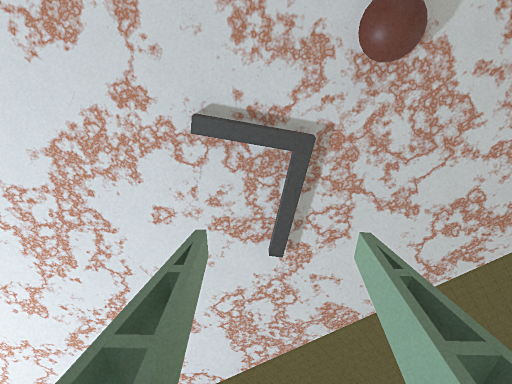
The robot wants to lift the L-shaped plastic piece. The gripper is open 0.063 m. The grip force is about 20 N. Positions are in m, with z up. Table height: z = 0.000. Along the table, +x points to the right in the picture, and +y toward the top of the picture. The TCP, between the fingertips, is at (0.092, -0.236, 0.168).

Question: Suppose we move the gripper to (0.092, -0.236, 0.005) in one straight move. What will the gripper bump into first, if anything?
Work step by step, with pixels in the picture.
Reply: Path of the gripper's tip: (281, 244) to (269, 140)
Height above the table: 0.168 m to 0.005 m
After 0.155 m, a finger hits the L-shaped plastic piece at (306, 149).
Answer: The L-shaped plastic piece
